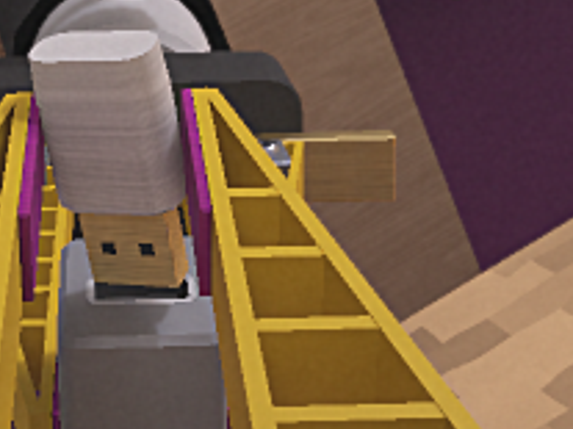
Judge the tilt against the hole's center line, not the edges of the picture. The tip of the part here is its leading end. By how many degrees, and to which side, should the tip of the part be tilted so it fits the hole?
9.3° to the left
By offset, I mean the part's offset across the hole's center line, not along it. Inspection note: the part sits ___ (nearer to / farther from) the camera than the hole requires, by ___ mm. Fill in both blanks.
Nearer to, 2 mm
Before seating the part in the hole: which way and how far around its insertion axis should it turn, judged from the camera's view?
counterclockwise 22.2°
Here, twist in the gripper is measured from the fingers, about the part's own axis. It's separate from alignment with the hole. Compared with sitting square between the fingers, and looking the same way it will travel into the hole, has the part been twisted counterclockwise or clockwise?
clockwise
